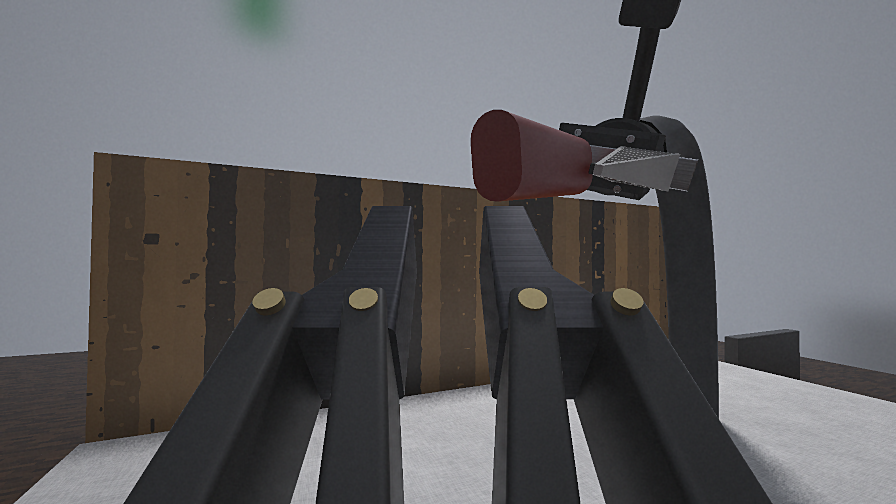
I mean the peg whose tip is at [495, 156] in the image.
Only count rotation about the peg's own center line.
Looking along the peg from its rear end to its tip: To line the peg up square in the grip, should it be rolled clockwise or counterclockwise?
Counterclockwise
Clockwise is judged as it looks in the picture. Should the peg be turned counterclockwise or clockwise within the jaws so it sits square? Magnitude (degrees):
Clockwise, 16°
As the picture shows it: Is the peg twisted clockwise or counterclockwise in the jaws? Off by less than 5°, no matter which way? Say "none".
Counterclockwise
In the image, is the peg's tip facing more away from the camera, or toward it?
Toward
